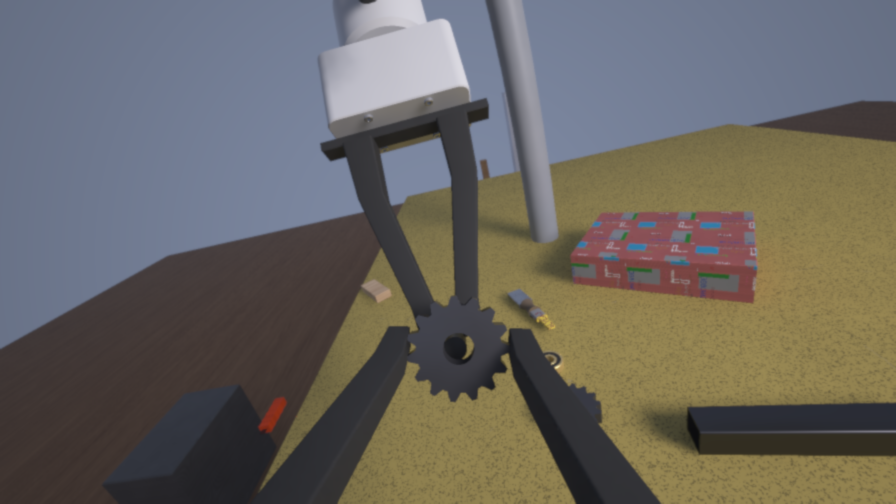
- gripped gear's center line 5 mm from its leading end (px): x=458, y=346
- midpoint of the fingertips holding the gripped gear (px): x=459, y=338
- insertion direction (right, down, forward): [0.03, 0.06, 1.00]
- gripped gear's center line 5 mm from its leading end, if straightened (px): x=458, y=346
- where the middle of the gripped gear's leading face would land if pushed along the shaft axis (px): x=458, y=341
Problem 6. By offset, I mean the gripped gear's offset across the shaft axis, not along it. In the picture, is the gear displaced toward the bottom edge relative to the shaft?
No
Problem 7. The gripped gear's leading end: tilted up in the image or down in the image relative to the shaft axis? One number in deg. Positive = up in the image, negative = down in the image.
0
